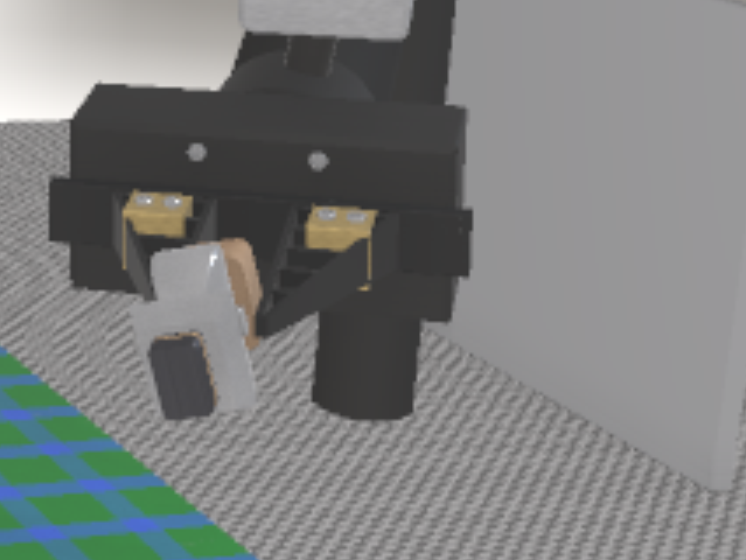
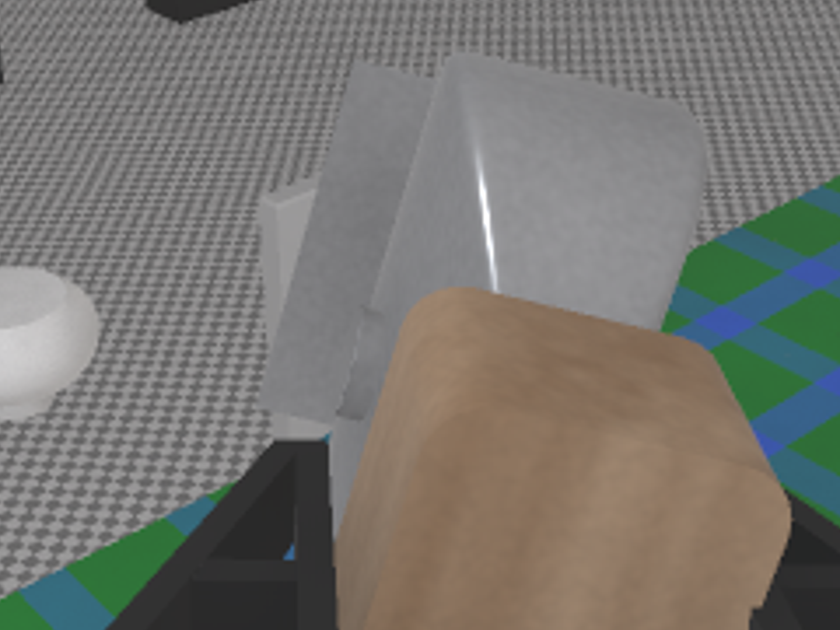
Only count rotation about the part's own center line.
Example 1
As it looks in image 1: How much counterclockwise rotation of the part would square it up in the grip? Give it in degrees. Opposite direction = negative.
-14

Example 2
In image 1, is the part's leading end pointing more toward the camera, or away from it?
toward

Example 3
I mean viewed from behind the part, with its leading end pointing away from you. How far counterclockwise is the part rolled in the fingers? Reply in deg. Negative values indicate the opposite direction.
-14

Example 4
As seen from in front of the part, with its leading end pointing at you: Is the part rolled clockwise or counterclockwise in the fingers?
counterclockwise

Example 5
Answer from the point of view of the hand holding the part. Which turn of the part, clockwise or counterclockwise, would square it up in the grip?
counterclockwise
